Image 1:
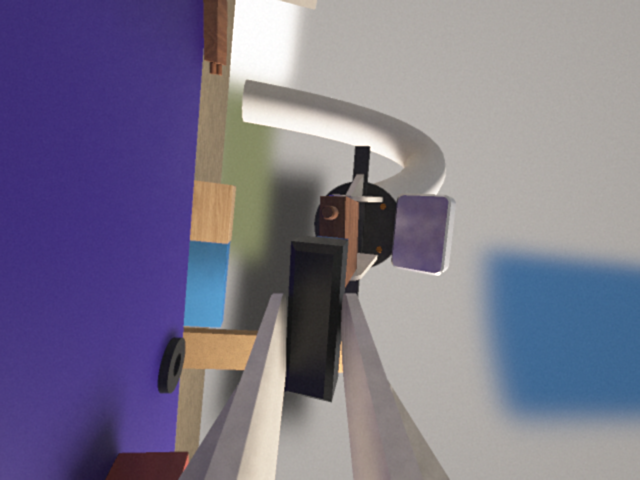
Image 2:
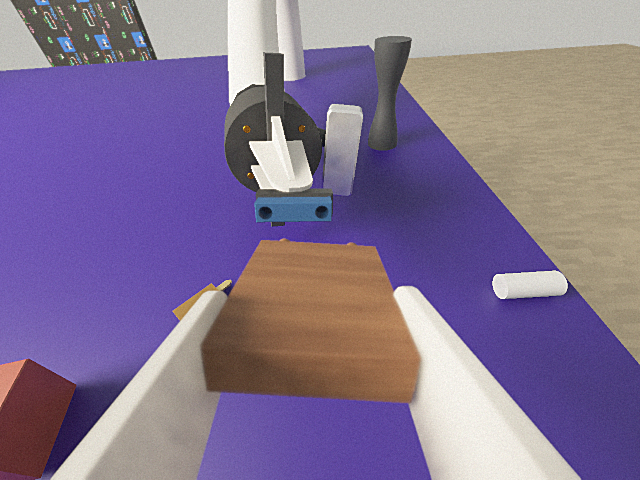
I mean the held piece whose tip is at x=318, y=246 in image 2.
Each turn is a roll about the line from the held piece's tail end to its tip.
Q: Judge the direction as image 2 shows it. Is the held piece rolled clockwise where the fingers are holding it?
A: Yes
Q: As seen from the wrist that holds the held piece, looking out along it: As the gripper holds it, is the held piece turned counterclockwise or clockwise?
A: Clockwise
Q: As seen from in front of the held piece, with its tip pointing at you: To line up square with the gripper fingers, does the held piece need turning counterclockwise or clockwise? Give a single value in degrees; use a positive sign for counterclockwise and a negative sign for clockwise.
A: -3
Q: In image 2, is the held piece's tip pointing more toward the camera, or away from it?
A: Away
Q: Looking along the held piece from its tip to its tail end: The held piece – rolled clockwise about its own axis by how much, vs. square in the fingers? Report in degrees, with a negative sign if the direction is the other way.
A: -3
